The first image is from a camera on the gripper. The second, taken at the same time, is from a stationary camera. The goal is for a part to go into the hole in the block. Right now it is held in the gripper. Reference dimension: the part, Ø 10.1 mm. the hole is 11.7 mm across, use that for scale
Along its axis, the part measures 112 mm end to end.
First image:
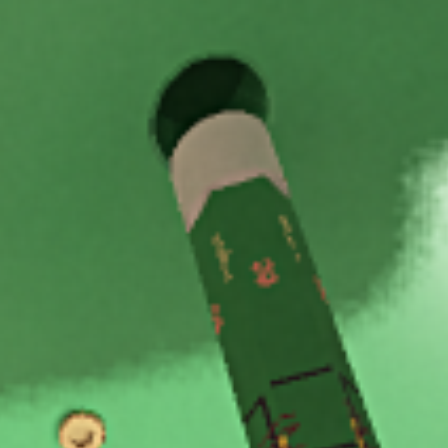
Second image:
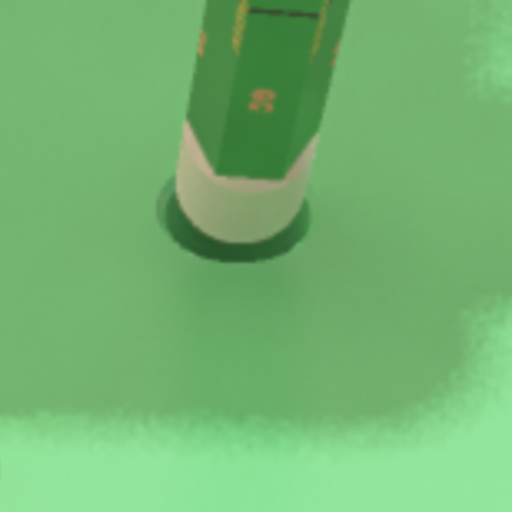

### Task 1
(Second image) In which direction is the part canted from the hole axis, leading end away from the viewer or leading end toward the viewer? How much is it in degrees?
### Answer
away, 26°
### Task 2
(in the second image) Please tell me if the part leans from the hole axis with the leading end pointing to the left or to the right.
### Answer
left
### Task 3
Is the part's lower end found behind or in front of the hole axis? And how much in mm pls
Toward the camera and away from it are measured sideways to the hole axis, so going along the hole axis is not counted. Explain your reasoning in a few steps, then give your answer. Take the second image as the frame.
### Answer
Leading end at (239, 187), hole at (237, 208)
Gap along the axis ≈ 4.2 mm
Pushed straight in, it lands at (237, 229)
Its miss has a component of 21.4 px toward the viewer
Scale that way ≈ 8.34 px/mm
Offset = 21.4 / 8.34 = 2.6 mm
So: in front, 2.6 mm
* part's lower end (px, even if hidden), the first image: (217, 151)
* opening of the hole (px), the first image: (211, 118)
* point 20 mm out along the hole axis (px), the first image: (225, 157)
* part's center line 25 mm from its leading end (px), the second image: (269, 40)
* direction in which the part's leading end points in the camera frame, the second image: [0.00, 0.17, 0.99]
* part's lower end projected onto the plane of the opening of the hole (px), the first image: (214, 143)
